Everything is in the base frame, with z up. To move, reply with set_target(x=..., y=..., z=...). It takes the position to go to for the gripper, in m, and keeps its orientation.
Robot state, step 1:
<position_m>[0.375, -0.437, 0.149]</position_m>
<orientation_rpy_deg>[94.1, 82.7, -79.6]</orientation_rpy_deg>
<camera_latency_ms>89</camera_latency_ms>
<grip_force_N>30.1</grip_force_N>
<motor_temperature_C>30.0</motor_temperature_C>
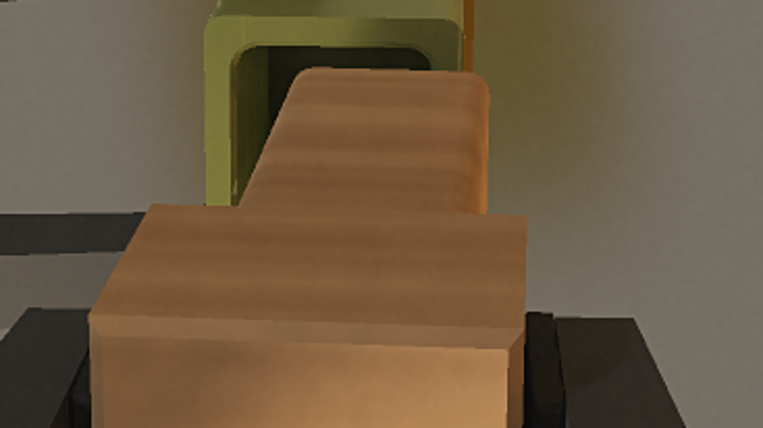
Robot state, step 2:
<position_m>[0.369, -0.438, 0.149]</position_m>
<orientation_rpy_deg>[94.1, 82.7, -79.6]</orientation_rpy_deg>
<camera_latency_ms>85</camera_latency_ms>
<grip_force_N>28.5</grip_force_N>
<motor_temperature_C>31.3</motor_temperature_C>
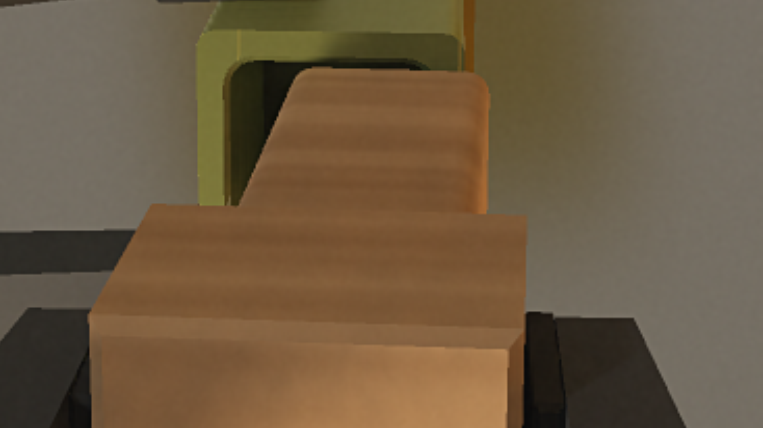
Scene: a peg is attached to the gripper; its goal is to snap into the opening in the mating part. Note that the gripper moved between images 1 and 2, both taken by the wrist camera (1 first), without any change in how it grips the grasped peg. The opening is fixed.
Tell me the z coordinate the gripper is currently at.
0.149
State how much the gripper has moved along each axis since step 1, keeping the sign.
[-0.006, -0.001, 0.000]
